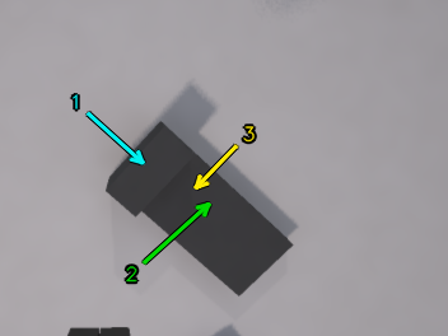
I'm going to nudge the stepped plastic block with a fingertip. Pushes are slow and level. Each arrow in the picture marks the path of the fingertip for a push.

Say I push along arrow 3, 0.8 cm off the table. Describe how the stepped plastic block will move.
It slides along with almost no turn.
